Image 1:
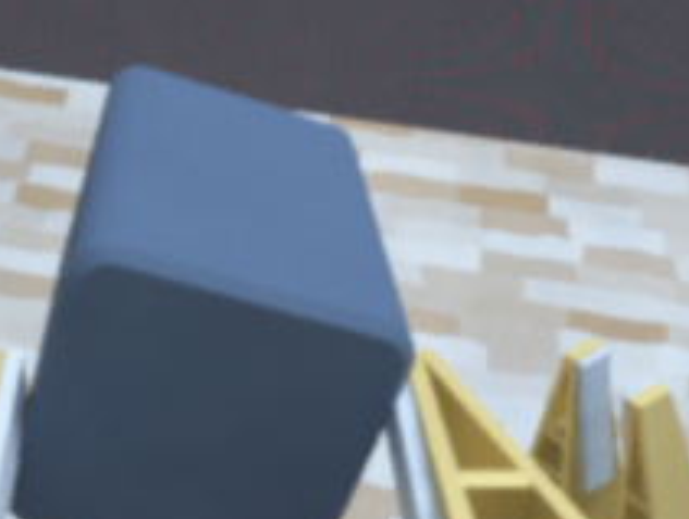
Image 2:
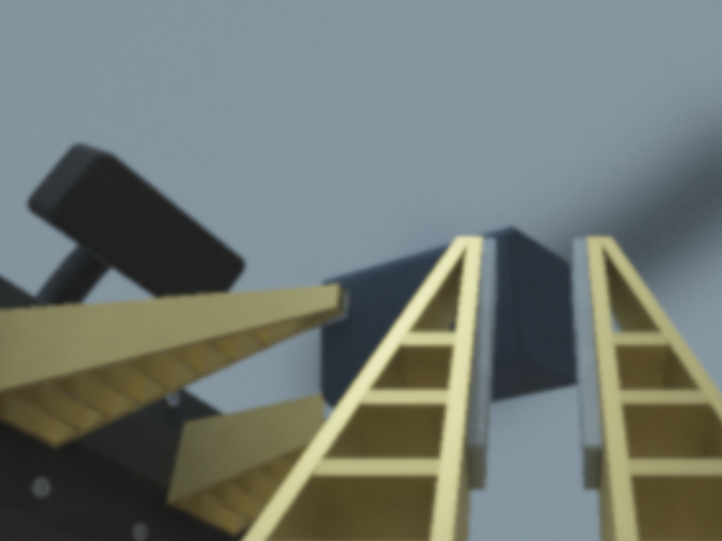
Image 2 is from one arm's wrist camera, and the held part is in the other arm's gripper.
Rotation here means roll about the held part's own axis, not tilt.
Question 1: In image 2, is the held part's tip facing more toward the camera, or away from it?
Toward
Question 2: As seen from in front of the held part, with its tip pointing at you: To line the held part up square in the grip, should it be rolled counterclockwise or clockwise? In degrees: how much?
Clockwise, 17°
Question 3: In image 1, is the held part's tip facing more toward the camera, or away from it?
Away
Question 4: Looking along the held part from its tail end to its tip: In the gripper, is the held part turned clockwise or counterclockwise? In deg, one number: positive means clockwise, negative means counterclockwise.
+17
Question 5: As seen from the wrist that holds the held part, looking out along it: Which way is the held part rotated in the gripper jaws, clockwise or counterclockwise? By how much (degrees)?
Clockwise, 17°
